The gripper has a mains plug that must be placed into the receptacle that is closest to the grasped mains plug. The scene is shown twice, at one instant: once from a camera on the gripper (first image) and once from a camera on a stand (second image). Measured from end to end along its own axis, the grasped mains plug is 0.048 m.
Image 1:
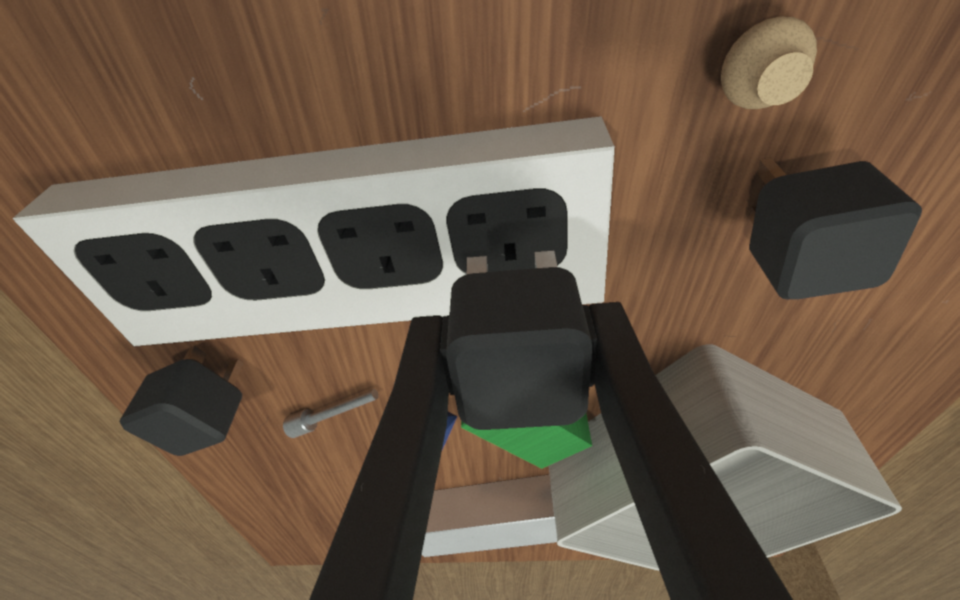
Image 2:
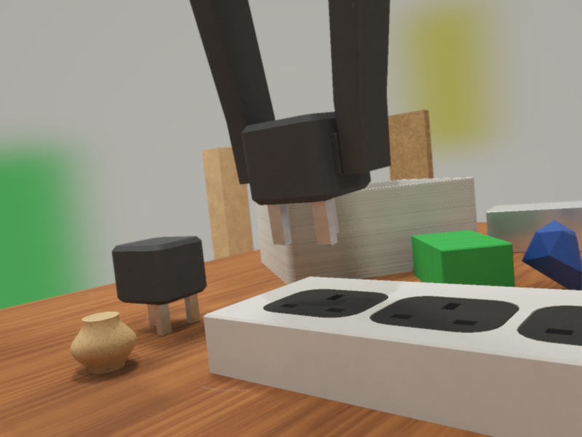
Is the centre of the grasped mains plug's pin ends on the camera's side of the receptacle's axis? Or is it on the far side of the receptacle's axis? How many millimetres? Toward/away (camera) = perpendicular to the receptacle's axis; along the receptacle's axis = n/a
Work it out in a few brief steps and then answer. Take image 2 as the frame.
Image 2: leading end at (318, 238), receptacle at (325, 301)
Image 1: leading end at (512, 281), receptacle at (508, 236)
Let g be the gap along the axis, d the offset away from image 2's camera, and s the offset to the right in image 2
s ≈ -0.2 mm
In image 2 it looks 24.7 mm out along the axis: 0.97 g + 0.24 d = 24.7
In image 1 it looks 0.1 mm across the axis (right is positive): 0.6 d - 0.8 s = 0.1
Solving: g = 25.5 mm, d = -0.1 mm
So: Camera's side, 0.1 mm
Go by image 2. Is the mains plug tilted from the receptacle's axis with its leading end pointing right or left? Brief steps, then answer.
Leading end at (318, 238)
30 mm back along its center line: (308, 163)
If it were straight, that would be at (311, 163)
The difference has a component of 3.6 px left
At about 2.56 px/mm, that's 3.6 / 2.56 = 1.4 mm
Its back end leans asin(1.4 / 30) = 3° that way, so its leading end points right
So: Right
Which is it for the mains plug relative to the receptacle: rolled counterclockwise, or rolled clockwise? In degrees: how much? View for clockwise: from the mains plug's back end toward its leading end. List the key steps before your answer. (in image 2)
Across its leading end, its midline runs from (291, 238) to (348, 238)
Matched to the receptacle, that would run from (291, 239) to (349, 238)
So it's rolled about 2° clockwise
So: Clockwise, 2°
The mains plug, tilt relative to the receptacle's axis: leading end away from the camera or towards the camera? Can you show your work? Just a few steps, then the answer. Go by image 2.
If it were straight, the mains plug would be seen about 83° from end-on
It's seen about 79° from end-on
Its back end leans 83 - 79 = 4° towards the camera, so its leading end points away from the camera
So: Away
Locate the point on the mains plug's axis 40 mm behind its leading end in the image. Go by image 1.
(519, 368)
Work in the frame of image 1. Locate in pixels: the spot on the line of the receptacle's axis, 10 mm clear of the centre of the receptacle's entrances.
(509, 253)
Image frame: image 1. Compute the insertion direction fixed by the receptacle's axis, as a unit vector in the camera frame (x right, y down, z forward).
[-0.01, -0.70, 0.72]
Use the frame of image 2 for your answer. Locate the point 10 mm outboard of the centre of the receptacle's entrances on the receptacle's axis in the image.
(323, 277)
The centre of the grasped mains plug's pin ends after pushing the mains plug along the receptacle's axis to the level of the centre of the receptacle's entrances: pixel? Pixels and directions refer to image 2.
(324, 301)
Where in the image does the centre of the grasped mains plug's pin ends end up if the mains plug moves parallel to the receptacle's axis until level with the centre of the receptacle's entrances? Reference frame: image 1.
(508, 236)
